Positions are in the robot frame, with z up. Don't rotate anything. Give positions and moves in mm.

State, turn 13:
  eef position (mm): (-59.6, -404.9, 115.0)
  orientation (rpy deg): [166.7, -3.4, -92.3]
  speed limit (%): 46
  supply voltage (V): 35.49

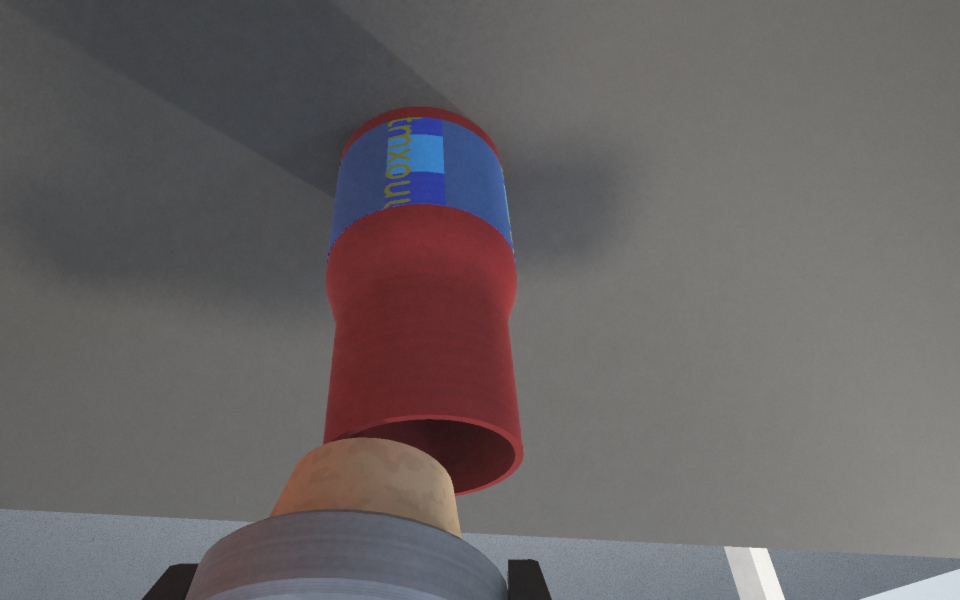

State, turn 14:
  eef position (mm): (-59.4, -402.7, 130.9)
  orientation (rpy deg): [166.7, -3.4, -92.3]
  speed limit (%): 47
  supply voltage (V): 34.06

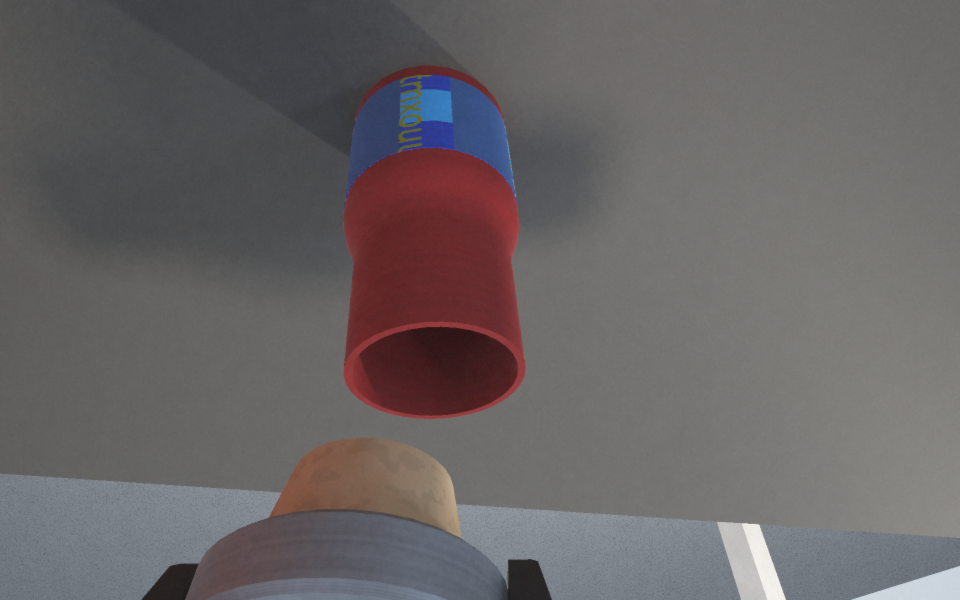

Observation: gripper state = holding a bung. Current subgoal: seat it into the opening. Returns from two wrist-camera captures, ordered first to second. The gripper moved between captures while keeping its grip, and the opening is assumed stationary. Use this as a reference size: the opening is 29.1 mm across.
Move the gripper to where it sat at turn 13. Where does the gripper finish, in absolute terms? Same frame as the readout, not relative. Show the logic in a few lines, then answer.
Now at (-59.4, -402.7, 130.9)
Move by (-0.2, -2.2, -15.9)
x: -59.4 - 0.2 = -59.6
y: -402.7 - 2.2 = -404.9
z: 130.9 - 15.9 = 115.0
Answer: (-59.6, -404.9, 115.0)

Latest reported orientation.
[166.7, -3.4, -92.3]
